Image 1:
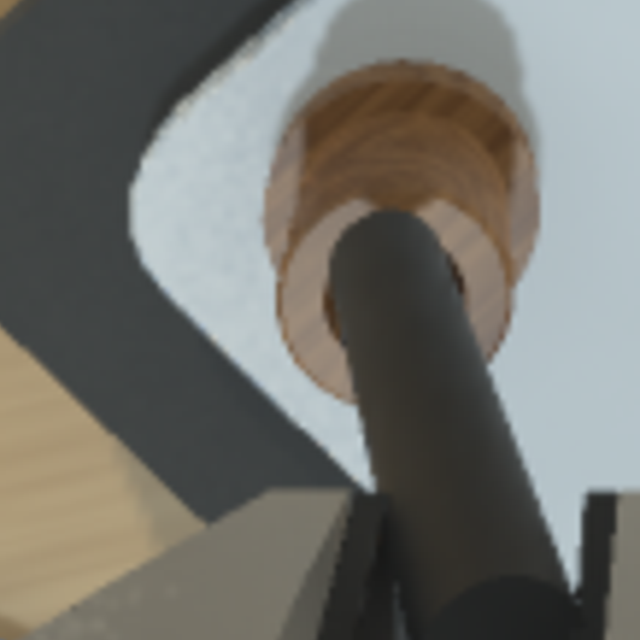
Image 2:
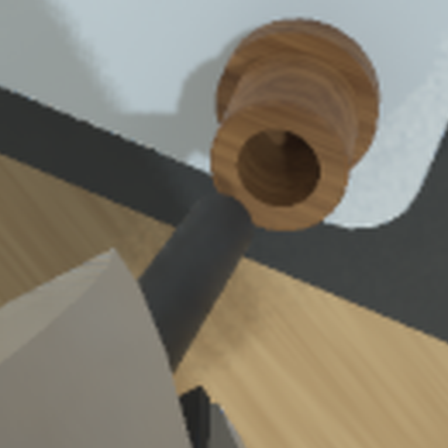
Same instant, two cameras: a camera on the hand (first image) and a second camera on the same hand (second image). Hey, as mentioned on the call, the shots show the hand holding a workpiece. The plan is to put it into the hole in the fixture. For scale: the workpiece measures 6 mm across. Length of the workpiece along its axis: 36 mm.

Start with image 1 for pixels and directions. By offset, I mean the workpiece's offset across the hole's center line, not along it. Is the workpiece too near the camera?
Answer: Yes
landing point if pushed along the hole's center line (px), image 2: (234, 188)

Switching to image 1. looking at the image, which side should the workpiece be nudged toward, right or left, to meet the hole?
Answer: right

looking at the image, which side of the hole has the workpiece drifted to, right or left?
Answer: left

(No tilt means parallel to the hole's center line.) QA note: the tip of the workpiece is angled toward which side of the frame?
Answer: Left

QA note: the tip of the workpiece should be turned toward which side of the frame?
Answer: Right
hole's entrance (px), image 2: (278, 168)
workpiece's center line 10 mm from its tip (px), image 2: (189, 273)
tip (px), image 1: (386, 265)
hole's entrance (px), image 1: (395, 300)
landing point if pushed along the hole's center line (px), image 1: (391, 216)
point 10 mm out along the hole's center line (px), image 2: (262, 222)
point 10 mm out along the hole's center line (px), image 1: (388, 380)

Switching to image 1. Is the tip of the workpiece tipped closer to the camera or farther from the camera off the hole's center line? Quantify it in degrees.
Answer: 1° farther

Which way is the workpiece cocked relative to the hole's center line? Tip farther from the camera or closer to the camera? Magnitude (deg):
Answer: 1° farther
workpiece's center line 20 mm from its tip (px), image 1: (439, 442)
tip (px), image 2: (221, 226)

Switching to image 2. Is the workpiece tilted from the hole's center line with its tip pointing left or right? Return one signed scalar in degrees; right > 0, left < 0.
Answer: 6

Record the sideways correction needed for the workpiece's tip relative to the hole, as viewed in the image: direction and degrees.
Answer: Left, 6°
